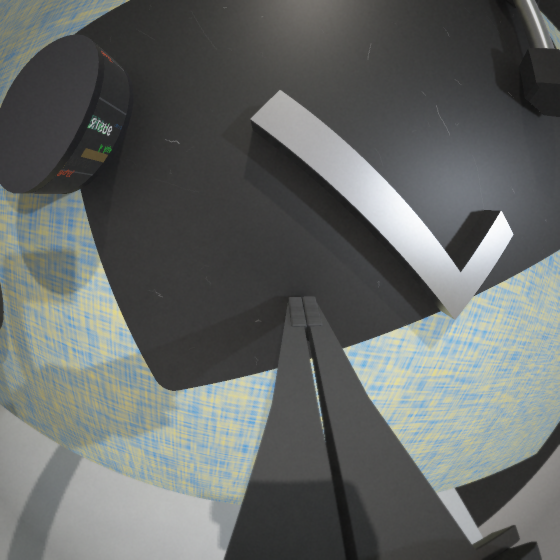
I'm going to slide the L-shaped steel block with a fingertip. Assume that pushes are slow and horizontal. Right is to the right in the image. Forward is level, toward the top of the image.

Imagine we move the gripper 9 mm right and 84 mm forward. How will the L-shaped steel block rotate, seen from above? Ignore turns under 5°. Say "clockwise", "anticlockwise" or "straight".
clockwise

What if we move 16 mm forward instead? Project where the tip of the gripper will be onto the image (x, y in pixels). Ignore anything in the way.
(302, 270)
